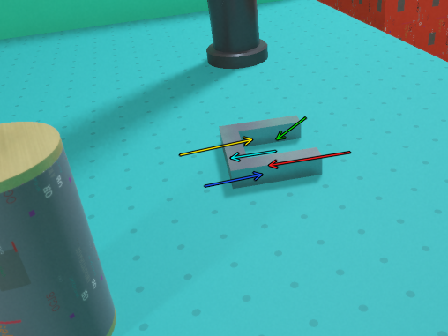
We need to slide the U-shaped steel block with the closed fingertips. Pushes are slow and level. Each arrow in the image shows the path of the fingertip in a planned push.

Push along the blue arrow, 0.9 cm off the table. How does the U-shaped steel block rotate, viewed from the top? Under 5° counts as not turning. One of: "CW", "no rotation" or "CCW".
CCW
